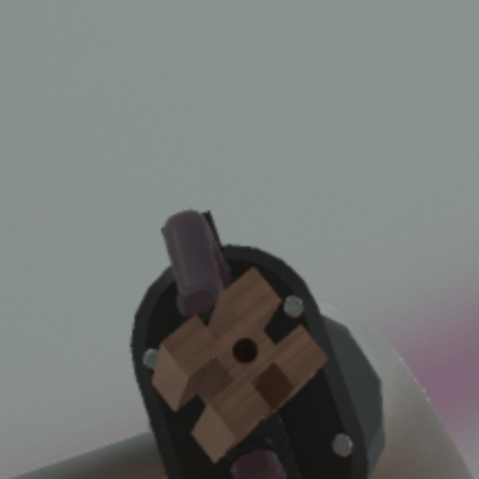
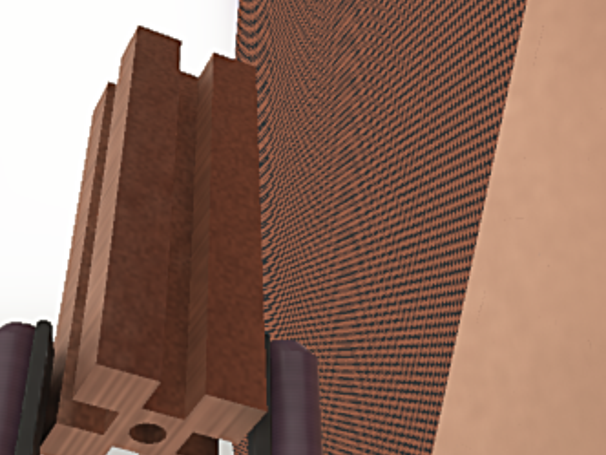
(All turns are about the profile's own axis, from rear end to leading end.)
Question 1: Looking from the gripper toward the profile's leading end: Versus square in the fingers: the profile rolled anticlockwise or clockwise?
Clockwise
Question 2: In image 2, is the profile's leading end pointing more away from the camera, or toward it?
Away
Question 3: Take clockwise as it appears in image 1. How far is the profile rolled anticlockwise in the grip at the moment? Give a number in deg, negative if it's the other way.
20.0
